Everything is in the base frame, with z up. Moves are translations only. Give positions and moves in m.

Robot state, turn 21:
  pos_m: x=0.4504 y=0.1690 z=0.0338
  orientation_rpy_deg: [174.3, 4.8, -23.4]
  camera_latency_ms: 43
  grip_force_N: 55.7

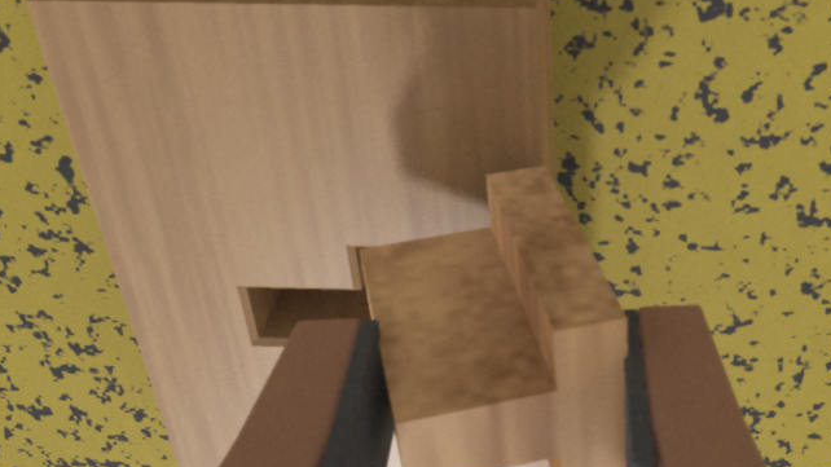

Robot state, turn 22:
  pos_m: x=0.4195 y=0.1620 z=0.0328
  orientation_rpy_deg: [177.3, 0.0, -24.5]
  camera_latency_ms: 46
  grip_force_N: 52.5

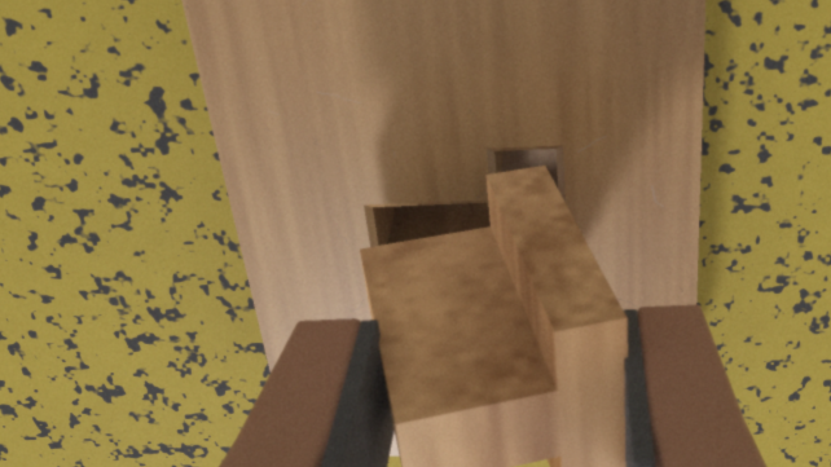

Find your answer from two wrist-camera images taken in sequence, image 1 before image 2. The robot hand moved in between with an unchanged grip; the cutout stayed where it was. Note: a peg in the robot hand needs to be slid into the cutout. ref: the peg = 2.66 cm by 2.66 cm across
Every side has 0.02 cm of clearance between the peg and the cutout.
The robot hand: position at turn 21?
x=0.4504 y=0.1690 z=0.0338
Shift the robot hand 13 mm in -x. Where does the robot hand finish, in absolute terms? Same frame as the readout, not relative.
x=0.4065 y=0.1620 z=0.0328
